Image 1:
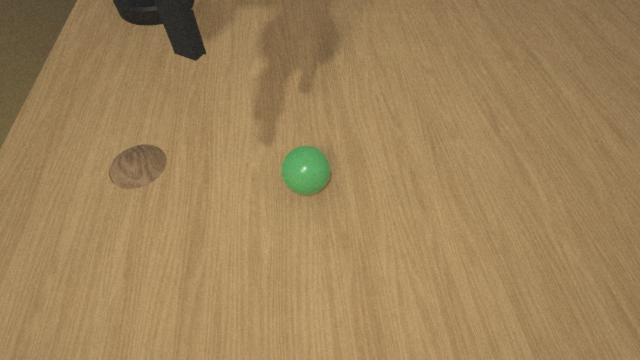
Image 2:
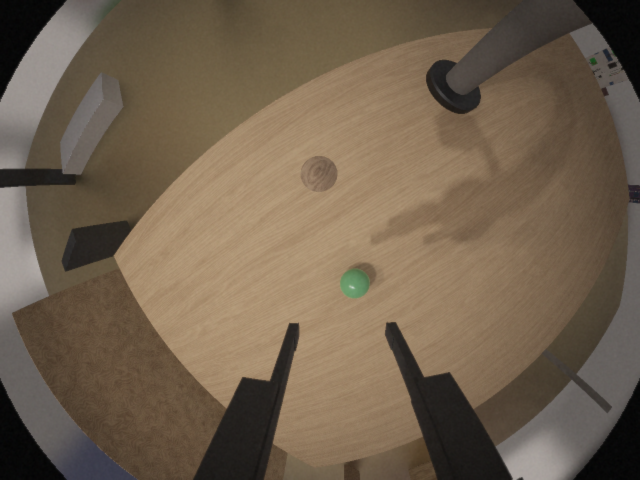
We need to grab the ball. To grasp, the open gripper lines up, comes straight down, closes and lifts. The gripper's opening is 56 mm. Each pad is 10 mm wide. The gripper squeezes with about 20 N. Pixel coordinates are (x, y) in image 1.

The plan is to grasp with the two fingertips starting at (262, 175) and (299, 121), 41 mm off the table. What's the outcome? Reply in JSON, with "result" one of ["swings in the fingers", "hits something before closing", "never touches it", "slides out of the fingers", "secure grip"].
{"result": "never touches it"}
